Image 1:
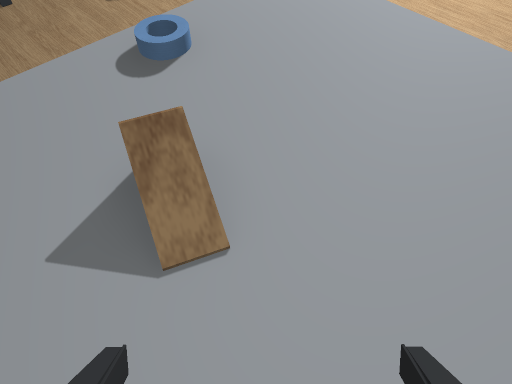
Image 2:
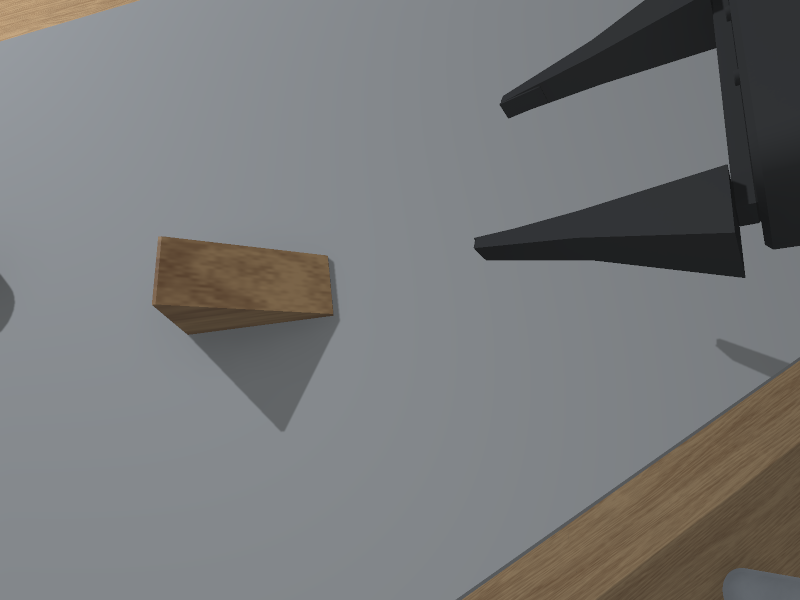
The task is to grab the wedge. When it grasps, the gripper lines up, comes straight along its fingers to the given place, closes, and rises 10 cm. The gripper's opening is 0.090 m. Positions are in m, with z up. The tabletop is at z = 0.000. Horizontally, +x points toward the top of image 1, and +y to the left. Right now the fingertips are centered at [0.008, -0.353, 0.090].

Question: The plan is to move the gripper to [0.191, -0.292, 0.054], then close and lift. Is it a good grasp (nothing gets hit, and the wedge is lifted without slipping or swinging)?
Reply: No.

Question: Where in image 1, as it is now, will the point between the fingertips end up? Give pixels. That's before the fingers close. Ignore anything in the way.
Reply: [171, 98]

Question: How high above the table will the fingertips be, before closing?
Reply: 0.054 m

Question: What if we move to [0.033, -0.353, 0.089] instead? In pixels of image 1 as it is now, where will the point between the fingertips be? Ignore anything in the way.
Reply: [262, 291]

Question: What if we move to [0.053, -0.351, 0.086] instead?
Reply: [256, 248]

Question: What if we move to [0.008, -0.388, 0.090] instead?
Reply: [369, 358]

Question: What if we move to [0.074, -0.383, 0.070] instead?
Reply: [324, 226]

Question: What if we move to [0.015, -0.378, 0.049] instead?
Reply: [322, 370]

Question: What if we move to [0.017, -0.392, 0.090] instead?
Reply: [377, 333]

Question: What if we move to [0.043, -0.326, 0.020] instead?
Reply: [210, 329]

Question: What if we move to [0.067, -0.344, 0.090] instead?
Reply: [240, 214]
